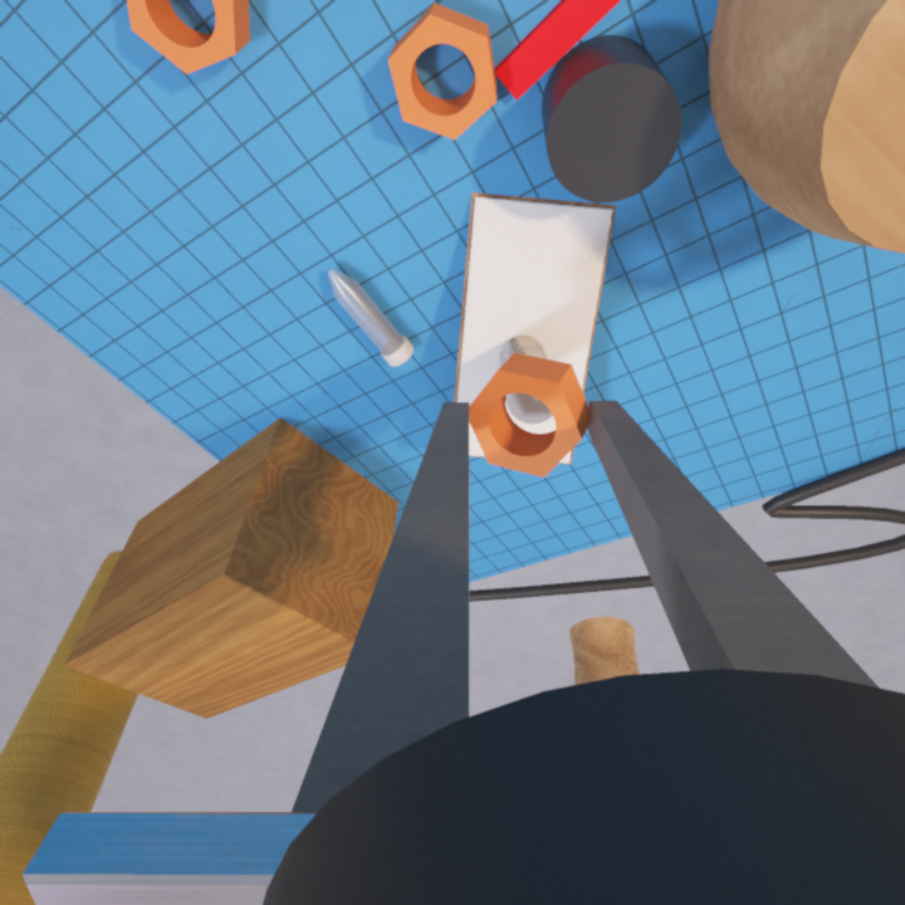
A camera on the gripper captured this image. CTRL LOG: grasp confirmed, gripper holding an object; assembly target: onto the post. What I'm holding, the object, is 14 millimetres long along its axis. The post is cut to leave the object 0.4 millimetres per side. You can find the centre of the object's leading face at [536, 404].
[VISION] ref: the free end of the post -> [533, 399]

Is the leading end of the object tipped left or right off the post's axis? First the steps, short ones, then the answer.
Leading end at [536, 404]
10 mm back along its center line: [525, 419]
If it were straight, that would be at [540, 418]
The difference has a component of 14.4 px left
At about 4.1 px/mm, that's 14.4 / 4.1 = 3.5 mm
Its back end leans asin(3.5 / 10) = 20° that way, so its leading end points right
Answer: Right
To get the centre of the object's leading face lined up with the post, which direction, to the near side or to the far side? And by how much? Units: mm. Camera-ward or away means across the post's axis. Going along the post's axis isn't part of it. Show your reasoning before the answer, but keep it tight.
Leading end at [536, 404], post at [533, 399]
Gap along the axis ≈ 13.4 mm
Pushed straight on, it lands at [531, 387]
Its miss has a component of 12.4 px to the near side
Scale that way ≈ 3.34 px/mm
Offset = 12.4 / 3.34 = 3.7 mm
Answer: Far side, 3.7 mm
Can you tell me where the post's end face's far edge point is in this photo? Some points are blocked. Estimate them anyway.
[540, 422]
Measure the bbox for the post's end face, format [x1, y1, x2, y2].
[508, 375, 559, 423]
